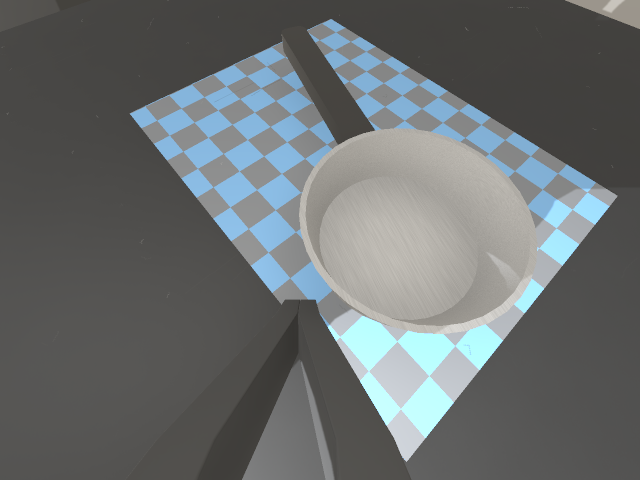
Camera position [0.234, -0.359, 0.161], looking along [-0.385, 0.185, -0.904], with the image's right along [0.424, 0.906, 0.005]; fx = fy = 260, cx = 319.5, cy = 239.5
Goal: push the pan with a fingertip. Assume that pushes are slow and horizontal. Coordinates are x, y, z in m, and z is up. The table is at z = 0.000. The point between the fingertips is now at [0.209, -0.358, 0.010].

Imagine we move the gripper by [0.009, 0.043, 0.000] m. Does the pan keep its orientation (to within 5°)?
No
